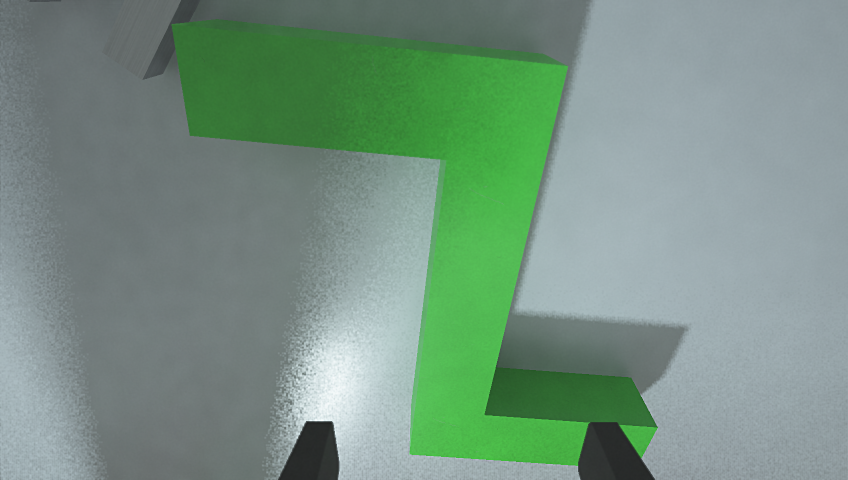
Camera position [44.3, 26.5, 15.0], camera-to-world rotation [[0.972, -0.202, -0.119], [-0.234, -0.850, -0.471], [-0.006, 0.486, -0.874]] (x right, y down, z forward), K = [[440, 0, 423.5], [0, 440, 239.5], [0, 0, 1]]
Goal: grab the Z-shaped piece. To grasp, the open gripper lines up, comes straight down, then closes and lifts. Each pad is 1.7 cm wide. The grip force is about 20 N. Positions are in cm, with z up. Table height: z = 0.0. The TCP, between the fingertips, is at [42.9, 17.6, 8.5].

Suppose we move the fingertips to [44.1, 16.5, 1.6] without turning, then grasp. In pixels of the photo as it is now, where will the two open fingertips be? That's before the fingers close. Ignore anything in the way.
[408, 292] and [558, 293]

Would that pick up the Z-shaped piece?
Yes

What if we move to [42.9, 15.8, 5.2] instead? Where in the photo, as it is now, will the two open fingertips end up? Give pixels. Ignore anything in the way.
[374, 384] and [553, 385]

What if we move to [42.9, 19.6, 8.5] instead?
[305, 382] and [576, 382]

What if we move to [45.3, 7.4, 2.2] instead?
[483, 453] and [606, 454]

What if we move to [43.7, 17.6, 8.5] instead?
[370, 437] and [619, 438]

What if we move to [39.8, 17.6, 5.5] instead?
[255, 368] and [444, 368]

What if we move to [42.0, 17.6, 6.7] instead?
[316, 387] and [527, 388]
